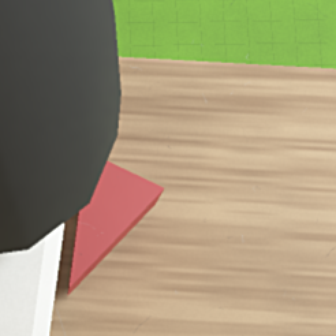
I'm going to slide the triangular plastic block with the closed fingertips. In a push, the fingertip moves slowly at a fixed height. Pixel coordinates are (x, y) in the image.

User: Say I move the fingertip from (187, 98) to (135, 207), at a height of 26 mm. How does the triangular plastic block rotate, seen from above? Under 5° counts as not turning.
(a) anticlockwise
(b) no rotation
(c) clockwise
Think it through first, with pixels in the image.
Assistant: In the image, it goes mostly down.
The center of mass is at (104, 216).
The push's line passes right of the center of mass.
Pushing down, right of the center of mass, turns it clockwise.
Answer: c
